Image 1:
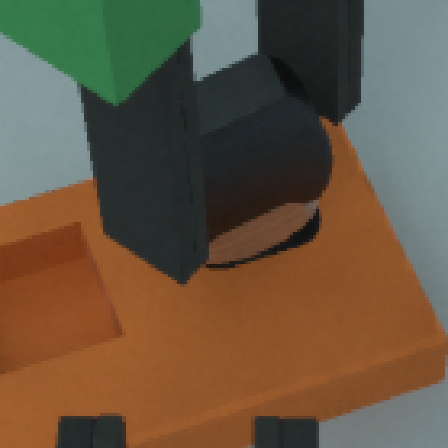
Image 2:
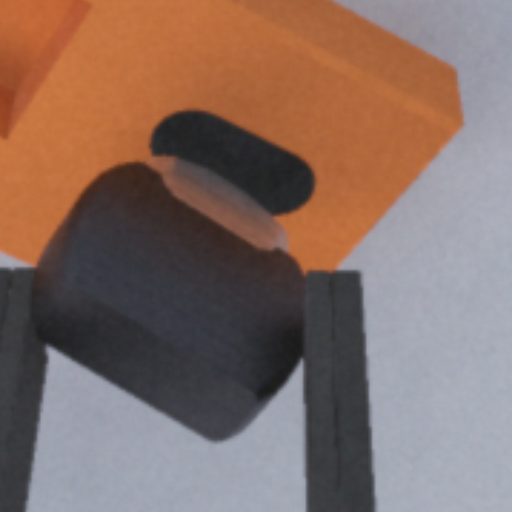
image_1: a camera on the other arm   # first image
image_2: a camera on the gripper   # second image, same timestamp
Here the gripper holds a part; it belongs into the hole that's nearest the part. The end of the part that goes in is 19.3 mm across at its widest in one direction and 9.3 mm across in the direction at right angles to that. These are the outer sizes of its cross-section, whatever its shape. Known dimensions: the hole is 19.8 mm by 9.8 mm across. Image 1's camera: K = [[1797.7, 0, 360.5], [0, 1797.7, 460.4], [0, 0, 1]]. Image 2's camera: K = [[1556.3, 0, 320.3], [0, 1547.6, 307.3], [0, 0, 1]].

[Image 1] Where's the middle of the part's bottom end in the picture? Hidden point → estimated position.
x=260, y=238
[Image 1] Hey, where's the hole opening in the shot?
x=254, y=230
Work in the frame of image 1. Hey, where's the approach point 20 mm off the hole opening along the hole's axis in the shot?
x=250, y=141
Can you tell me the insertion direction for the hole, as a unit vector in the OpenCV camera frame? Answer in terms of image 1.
[-0.03, 0.47, 0.88]
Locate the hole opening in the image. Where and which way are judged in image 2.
x=233, y=164
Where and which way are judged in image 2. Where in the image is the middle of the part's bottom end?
x=218, y=192
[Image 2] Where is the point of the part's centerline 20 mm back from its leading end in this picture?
x=176, y=296
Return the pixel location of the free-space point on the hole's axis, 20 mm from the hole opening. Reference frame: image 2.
x=230, y=287
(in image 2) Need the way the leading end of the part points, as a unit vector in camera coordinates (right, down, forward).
[0.16, -0.58, 0.80]
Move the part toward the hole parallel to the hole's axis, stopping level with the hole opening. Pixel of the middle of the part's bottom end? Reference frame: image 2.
x=218, y=181
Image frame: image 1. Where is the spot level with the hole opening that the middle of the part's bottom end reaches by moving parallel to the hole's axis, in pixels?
x=260, y=246
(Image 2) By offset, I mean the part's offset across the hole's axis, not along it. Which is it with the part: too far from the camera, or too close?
Too far from the camera, 3 mm.
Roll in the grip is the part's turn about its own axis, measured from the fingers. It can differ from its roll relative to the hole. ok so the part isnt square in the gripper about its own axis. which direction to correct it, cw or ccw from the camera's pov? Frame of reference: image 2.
ccw
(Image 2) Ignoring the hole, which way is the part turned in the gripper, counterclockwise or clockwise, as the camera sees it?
It's turned clockwise in the gripper.
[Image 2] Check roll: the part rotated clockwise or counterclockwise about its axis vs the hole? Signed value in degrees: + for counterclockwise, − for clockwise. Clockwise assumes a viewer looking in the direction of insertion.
1
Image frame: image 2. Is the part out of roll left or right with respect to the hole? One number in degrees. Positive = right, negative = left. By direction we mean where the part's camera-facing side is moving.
-1
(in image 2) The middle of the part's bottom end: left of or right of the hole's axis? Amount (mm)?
left, 2 mm
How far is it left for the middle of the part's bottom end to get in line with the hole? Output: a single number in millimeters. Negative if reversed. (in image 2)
-2
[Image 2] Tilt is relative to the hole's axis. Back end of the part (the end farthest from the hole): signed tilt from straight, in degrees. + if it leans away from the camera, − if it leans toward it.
-7°
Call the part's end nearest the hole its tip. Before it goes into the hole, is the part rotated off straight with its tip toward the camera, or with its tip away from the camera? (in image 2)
It's rotated with its tip away from the camera.
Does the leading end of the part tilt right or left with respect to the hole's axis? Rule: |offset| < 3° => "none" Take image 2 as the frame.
right
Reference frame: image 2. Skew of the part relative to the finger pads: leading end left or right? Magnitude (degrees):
right, 11°
